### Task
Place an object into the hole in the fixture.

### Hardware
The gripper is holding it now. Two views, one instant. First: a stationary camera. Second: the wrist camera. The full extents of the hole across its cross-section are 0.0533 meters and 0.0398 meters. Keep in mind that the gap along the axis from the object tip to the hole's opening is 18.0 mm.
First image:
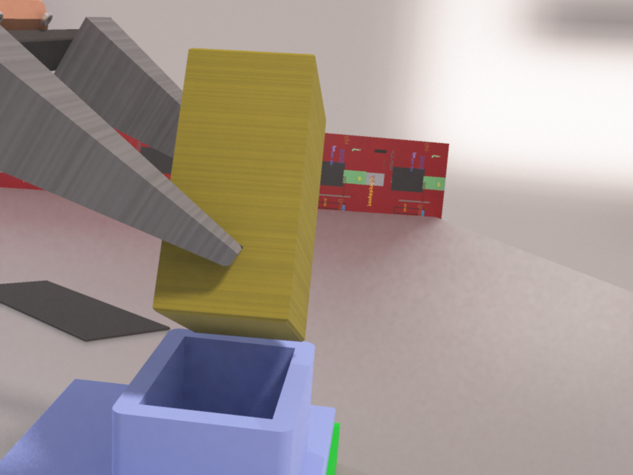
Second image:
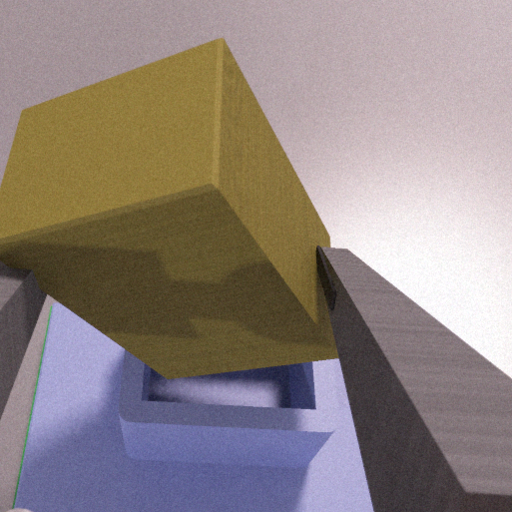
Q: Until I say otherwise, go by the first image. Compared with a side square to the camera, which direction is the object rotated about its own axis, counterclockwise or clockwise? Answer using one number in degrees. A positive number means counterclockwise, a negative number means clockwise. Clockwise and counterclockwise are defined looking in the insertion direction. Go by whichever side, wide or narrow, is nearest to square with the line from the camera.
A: -11

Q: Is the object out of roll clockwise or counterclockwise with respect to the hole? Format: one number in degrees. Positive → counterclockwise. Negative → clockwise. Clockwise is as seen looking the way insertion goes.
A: -1

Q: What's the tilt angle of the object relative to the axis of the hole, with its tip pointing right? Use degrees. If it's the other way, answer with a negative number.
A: -4

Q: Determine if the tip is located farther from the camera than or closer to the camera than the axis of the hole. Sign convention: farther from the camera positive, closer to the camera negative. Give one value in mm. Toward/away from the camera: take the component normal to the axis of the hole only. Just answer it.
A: -5.3

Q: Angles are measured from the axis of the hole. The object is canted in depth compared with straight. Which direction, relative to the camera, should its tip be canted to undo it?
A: Away from the camera

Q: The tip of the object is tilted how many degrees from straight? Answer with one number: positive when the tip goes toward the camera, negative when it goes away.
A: +28°
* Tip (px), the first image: (235, 328)
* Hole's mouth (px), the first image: (224, 373)
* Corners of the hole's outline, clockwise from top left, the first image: (184, 336), (295, 348), (272, 419), (138, 404)
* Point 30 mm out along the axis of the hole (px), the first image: (228, 285)
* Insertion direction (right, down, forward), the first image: [-0.07, 0.96, 0.26]
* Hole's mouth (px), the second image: (229, 344)
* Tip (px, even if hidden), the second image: (249, 308)
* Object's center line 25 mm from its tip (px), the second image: (215, 270)
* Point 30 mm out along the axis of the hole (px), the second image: (238, 300)
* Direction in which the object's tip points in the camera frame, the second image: [0.45, 0.51, 0.74]
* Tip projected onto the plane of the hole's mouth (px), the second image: (243, 334)
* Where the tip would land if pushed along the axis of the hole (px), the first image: (232, 381)
